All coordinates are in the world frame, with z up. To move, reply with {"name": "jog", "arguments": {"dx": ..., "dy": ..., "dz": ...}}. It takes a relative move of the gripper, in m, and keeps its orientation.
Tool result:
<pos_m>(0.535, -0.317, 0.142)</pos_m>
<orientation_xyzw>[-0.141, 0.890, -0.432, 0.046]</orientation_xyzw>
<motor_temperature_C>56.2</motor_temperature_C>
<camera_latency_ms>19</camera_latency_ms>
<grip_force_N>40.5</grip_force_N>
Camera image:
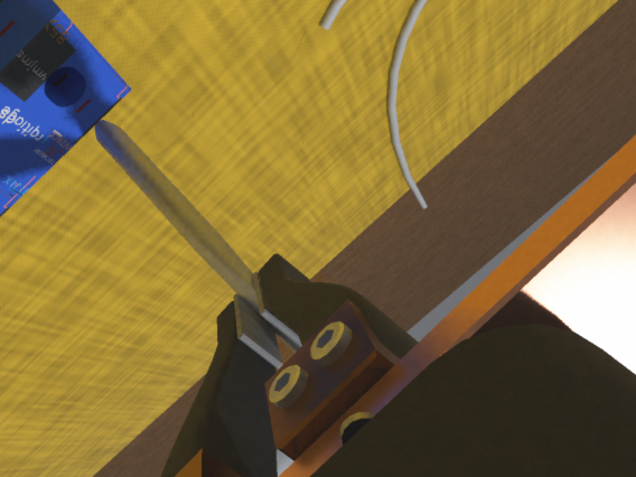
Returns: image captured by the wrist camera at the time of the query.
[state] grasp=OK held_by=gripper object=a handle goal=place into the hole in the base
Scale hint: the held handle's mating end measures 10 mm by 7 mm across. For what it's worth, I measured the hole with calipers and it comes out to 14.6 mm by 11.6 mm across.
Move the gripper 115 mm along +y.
{"name": "jog", "arguments": {"dx": 0.000, "dy": 0.115, "dz": 0.000}}
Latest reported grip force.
40.5 N
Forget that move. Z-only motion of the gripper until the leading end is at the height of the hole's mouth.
{"name": "jog", "arguments": {"dx": 0.000, "dy": 0.000, "dz": -0.012}}
